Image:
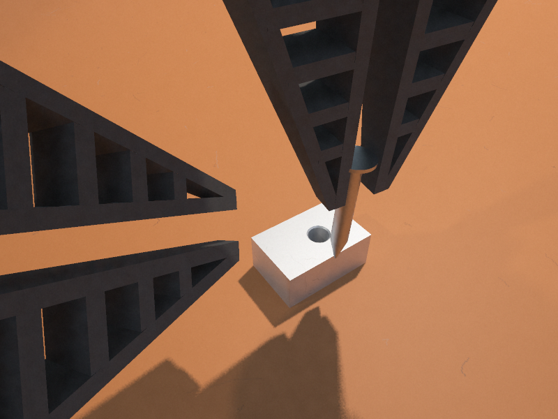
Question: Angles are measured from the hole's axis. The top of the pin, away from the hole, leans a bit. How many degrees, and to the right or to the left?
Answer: 3.0° to the right
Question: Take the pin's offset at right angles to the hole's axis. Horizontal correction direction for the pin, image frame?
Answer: left
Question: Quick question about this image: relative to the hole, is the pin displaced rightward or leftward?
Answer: It's displaced rightward.
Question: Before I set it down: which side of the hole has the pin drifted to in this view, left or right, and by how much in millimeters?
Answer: Right, 6 millimeters
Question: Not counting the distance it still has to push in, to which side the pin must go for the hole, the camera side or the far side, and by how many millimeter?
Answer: To the far side, 10 mm.
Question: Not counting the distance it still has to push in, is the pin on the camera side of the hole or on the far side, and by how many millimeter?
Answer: On the camera side, 10 mm.
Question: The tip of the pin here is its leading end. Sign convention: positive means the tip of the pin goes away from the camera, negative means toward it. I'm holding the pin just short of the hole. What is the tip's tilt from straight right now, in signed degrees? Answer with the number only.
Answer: -2.3
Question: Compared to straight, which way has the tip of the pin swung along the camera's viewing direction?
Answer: Toward the camera
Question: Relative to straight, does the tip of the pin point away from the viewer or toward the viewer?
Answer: toward
